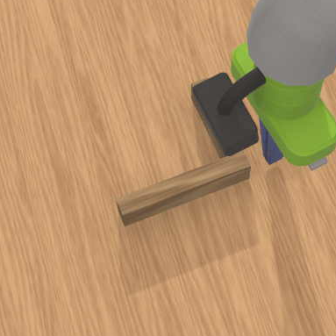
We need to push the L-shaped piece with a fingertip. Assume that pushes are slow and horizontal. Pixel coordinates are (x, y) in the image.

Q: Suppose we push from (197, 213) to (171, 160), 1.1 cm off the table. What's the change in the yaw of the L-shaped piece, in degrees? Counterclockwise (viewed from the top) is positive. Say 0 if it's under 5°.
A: -24
